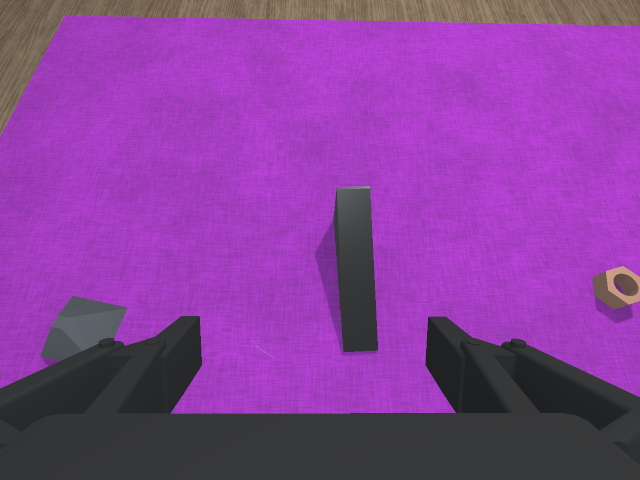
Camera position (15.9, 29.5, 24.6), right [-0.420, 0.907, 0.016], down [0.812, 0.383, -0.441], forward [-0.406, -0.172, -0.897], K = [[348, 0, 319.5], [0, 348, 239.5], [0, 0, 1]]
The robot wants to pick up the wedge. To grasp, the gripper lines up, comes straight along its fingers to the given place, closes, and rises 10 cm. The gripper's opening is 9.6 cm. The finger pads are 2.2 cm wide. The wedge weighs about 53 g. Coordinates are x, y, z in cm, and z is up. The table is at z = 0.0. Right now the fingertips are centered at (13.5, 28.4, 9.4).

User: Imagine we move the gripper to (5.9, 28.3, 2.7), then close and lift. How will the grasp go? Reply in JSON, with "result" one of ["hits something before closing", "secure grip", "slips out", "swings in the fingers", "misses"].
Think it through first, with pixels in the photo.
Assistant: Open fingertips: (289, 254) and (428, 255)
Their height above the table: 2.7 cm
Way in: clear.
The fingers overlap it by 0.3 cm from their tips.
Width at the pads: 2.3 cm
Once gripped, the pads press on it about 5° from head-on.
Weight: about 53 g
Center of mass: (353, 252)
The pads can hold that.
Answer: {"result": "secure grip"}
